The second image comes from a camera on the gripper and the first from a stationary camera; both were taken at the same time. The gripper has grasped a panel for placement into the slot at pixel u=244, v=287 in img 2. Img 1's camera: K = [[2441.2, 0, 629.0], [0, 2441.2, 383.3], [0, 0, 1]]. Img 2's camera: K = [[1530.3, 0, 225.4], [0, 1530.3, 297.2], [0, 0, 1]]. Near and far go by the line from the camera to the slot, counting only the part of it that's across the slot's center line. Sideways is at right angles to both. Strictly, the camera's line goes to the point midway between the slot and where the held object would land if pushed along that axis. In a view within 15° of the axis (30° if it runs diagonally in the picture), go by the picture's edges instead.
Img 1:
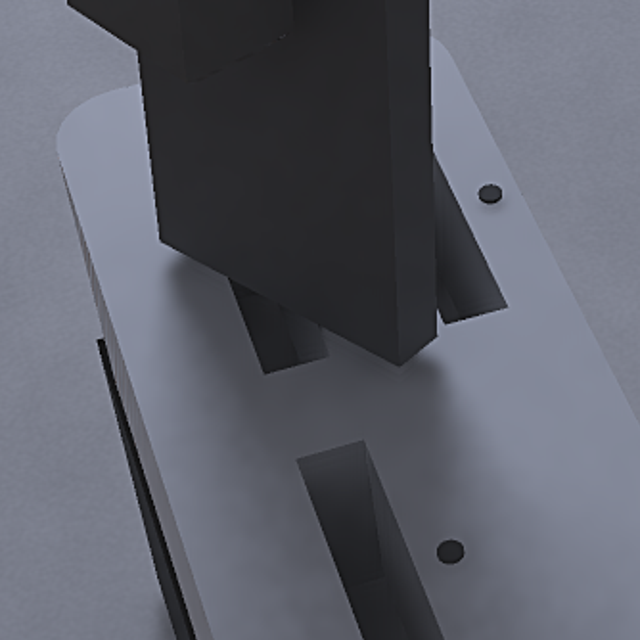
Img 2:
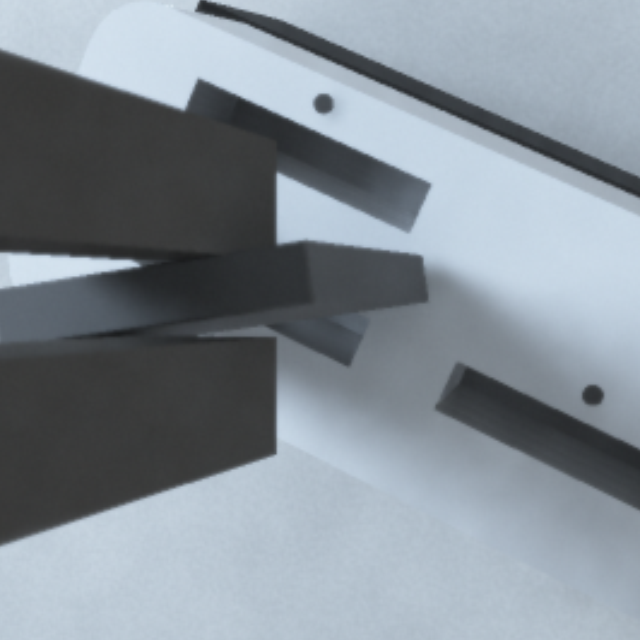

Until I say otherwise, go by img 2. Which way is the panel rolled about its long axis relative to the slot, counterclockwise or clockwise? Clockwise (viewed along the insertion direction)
Counterclockwise
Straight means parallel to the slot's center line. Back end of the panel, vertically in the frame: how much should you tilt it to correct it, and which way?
6.2°, down
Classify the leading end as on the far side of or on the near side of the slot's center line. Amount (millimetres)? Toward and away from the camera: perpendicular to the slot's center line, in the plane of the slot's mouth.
6 mm to the near side
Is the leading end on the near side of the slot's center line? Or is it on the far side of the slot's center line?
Near side
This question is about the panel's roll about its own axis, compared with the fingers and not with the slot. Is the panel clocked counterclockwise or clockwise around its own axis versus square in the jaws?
Counterclockwise
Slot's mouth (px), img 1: [255, 257]
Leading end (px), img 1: [295, 290]
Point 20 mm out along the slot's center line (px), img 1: [221, 69]
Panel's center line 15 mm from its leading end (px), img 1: [284, 138]
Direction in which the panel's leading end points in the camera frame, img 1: [-0.03, 0.75, 0.66]
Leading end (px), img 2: [301, 296]
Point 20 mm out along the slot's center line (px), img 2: [182, 309]
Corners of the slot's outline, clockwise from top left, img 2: [143, 210], [370, 319], [349, 367], [124, 257]
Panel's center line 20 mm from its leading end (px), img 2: [239, 296]
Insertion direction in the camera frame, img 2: [0.29, -0.11, 0.95]
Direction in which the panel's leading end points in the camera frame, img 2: [0.32, 0.00, 0.95]
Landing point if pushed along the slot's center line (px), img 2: [304, 295]
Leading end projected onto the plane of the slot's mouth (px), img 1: [297, 299]
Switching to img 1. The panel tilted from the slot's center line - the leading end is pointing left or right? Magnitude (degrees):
4.1° left
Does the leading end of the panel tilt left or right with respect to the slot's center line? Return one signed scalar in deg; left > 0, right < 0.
+4.1
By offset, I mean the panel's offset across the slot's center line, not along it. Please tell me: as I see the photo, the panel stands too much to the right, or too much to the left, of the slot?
Too much to the right
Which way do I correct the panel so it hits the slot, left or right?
left
